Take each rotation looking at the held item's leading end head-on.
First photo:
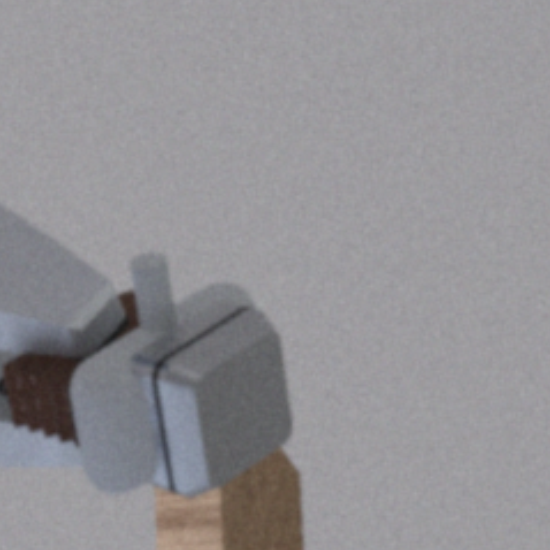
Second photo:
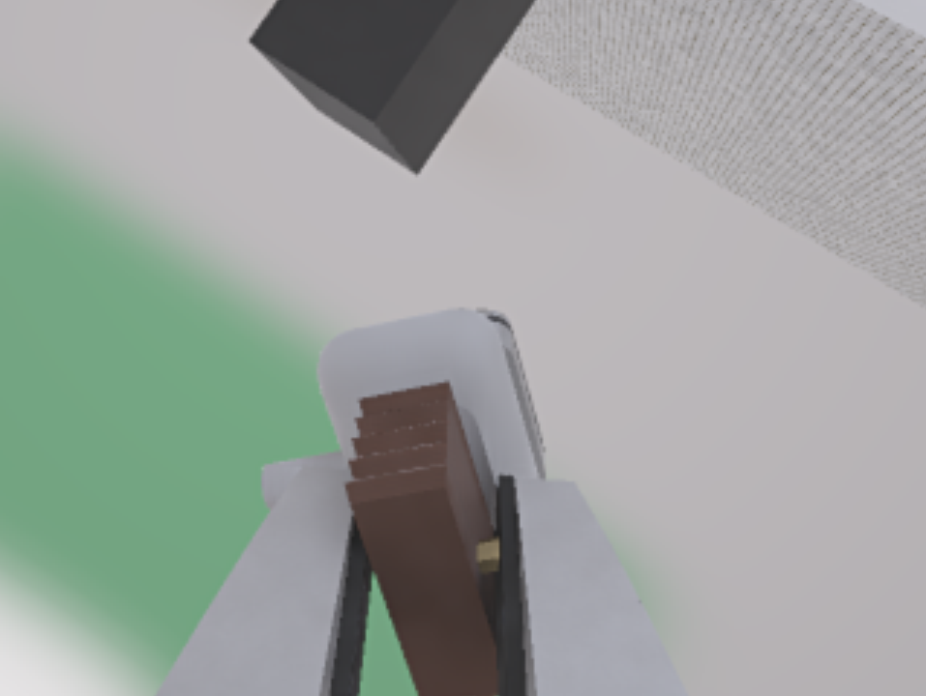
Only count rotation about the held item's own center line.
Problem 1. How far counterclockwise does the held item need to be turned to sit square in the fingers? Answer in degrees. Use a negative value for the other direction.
17
